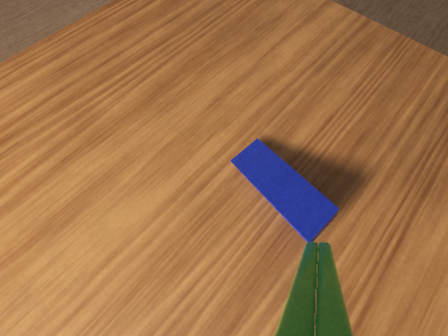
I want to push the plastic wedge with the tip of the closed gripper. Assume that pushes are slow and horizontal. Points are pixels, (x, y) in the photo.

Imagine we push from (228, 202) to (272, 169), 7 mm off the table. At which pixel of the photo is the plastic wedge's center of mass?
(291, 195)

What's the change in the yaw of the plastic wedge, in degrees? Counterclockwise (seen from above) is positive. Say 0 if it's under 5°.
-27
